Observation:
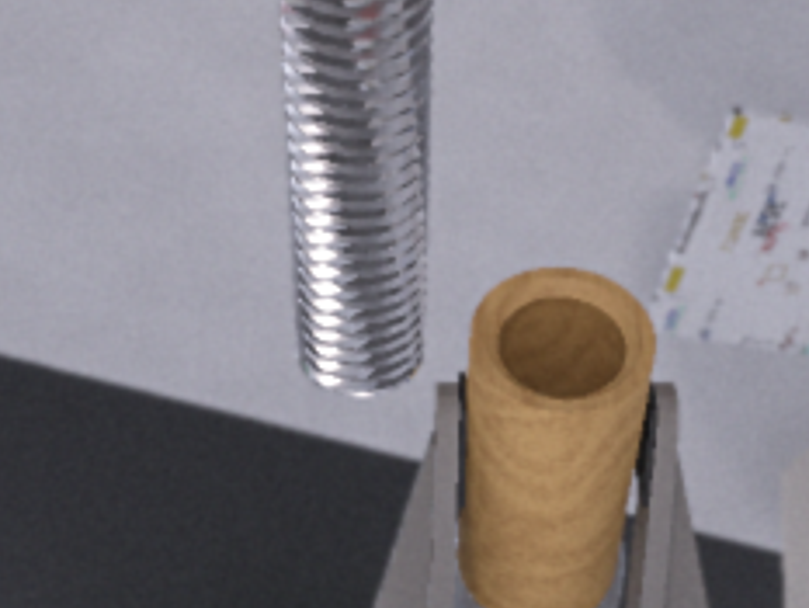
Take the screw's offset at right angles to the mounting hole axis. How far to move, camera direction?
13 mm away from the camera.
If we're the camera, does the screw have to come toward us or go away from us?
away from us
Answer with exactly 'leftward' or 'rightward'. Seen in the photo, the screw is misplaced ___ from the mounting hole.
leftward
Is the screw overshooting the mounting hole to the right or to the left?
left
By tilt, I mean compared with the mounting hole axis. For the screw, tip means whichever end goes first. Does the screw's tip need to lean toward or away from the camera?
It needs to lean away from the camera.
